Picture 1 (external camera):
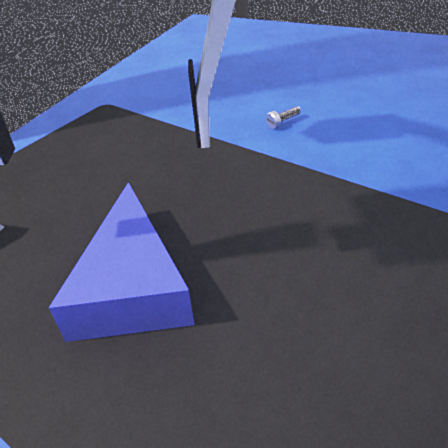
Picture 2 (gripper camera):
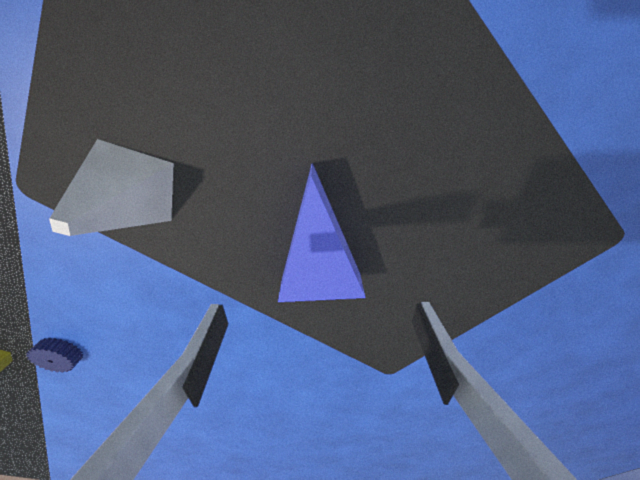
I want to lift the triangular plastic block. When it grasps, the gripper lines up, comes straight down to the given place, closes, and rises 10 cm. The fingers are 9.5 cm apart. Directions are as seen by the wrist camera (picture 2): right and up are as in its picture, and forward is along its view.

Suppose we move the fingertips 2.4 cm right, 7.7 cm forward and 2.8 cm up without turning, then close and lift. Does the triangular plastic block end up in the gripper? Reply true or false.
false

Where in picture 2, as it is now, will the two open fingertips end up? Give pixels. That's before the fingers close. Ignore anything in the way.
[291, 251] and [407, 250]
